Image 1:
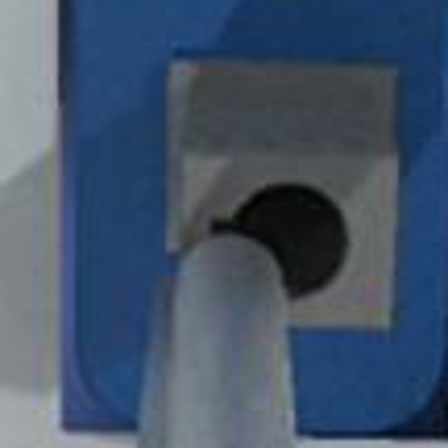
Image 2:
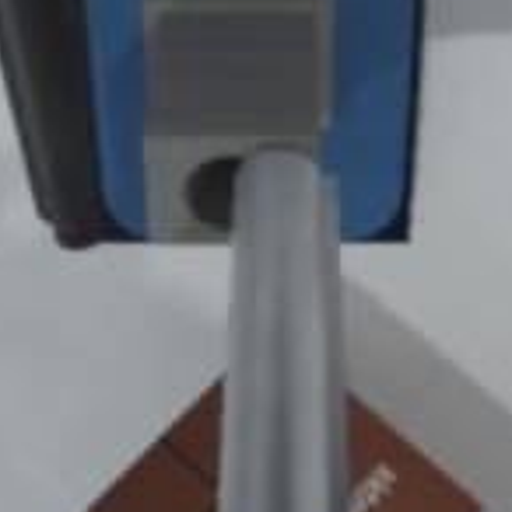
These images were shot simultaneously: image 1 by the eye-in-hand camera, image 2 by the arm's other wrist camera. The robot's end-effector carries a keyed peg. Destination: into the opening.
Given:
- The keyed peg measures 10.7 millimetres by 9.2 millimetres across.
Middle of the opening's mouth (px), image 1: (287, 242)
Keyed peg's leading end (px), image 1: (228, 285)
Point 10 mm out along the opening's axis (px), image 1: (291, 284)
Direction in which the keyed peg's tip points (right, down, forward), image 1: [0.02, -0.25, 0.97]
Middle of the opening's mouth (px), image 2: (232, 195)
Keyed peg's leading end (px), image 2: (278, 181)
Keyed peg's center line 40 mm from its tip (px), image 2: (275, 486)
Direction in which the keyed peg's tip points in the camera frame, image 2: [0.00, -0.58, 0.81]
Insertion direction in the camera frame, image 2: [0.00, -0.58, 0.81]
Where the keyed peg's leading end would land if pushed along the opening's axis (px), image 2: (278, 171)
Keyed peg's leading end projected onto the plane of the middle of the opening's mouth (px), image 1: (228, 277)
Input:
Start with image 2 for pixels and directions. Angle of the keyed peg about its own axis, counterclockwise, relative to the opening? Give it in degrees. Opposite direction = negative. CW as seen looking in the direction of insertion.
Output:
0
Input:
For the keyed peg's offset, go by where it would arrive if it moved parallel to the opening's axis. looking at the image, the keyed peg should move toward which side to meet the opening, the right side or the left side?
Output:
the left side
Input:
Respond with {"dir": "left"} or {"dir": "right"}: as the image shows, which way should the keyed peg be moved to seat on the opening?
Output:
{"dir": "left"}
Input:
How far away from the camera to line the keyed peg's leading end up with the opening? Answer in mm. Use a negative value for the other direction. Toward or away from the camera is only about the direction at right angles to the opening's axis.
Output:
3.5
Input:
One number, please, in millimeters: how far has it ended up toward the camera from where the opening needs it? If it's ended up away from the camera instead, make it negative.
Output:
+3.5 mm
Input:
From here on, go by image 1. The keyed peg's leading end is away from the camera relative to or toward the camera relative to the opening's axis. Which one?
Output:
Away
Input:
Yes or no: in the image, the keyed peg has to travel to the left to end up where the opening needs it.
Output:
No
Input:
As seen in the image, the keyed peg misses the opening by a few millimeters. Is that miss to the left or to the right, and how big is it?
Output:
To the left, 5.2 mm
